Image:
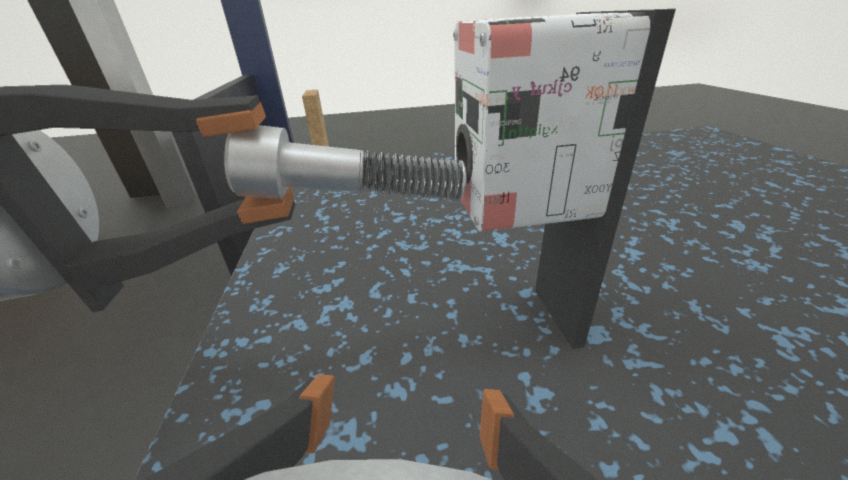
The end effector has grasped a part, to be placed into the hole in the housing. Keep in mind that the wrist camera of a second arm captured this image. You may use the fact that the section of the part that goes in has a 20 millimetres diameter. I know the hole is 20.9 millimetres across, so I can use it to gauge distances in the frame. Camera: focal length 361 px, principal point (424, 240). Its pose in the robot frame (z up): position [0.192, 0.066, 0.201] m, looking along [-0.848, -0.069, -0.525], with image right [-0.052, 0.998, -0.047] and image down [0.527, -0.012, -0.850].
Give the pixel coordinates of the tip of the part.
(460, 181)
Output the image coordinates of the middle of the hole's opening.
(462, 154)
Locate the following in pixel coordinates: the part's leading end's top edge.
(462, 162)
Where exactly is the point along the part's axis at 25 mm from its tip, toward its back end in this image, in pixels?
(410, 176)
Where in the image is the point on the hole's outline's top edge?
(460, 132)
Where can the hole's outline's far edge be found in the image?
(457, 155)
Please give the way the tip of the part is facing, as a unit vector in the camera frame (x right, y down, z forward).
[0.98, 0.06, 0.20]
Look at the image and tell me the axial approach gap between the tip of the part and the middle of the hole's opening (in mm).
2
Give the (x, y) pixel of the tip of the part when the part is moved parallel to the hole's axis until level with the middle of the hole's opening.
(464, 180)
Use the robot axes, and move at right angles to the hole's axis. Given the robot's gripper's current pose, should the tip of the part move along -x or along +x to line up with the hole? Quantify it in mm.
5 mm -x
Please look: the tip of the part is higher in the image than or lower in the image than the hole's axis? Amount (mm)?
13 mm lower
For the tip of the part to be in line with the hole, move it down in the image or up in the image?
up
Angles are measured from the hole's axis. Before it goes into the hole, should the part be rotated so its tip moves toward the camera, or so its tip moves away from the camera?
It should be rotated so its tip moves toward the camera.
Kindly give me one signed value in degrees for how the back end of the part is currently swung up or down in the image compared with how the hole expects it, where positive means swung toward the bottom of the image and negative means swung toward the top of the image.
-11.0°
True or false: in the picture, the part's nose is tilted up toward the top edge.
False
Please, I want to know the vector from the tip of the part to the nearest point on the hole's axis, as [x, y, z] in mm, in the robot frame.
[-5.3, -1.1, 11.6]
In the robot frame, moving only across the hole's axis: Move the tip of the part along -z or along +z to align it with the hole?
+z
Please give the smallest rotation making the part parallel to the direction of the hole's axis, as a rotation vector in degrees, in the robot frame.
[11, 2, 1]
